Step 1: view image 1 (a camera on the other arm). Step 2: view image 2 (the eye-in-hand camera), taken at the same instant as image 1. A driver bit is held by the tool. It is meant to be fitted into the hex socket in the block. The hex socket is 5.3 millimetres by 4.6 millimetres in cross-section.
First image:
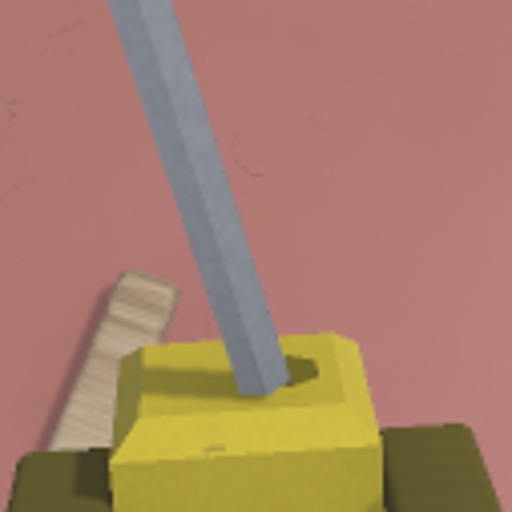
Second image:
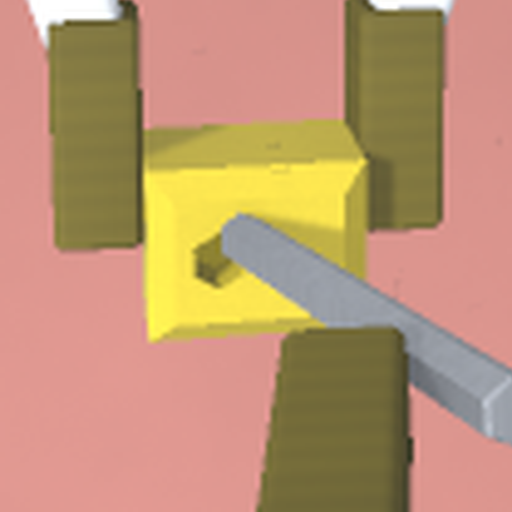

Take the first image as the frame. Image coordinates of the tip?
(264, 380)
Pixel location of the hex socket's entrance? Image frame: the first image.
(288, 370)
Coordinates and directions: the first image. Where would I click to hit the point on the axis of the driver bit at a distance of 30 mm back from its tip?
(150, 32)
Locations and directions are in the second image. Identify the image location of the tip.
(241, 236)
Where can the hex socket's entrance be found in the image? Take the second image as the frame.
(219, 261)
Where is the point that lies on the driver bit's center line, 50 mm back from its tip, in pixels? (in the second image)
(484, 393)
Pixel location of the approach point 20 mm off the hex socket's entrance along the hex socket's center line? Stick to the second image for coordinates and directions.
(241, 353)
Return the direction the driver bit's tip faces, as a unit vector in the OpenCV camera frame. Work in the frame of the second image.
[-0.40, -0.05, 0.91]
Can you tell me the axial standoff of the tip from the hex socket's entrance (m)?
0.0006 m
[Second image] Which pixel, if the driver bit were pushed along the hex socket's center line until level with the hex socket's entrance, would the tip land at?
(240, 233)
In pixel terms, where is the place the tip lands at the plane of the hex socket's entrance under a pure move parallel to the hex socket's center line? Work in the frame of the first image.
(264, 388)
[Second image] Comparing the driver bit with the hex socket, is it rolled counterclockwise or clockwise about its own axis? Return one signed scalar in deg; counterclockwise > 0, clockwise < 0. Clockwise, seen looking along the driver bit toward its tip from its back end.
4
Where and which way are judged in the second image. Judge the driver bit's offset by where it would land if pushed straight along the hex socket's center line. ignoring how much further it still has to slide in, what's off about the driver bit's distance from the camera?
it's too close
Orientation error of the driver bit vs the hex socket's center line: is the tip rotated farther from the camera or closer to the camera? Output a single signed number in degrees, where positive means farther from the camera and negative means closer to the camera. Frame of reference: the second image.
5
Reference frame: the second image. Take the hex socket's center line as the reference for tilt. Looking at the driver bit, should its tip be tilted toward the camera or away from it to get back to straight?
toward
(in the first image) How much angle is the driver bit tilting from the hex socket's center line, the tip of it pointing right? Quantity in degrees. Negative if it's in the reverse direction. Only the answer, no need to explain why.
12
